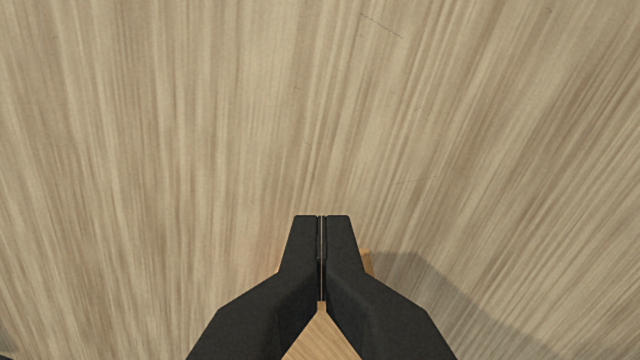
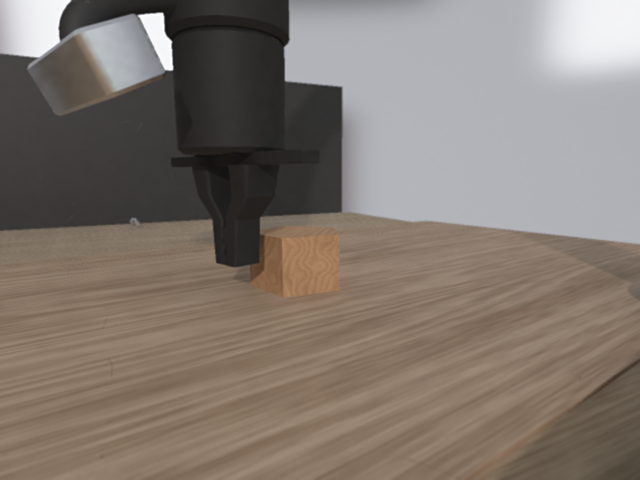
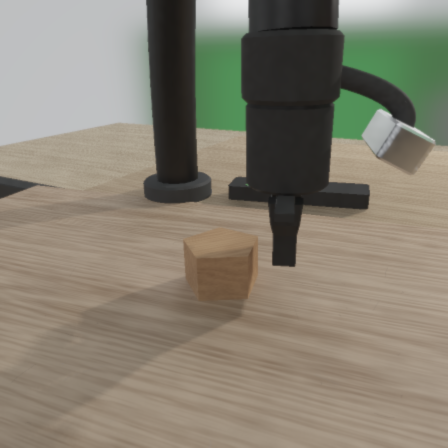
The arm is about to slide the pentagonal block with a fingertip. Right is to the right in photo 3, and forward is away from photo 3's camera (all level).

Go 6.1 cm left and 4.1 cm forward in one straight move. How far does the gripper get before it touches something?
About 1.5 cm
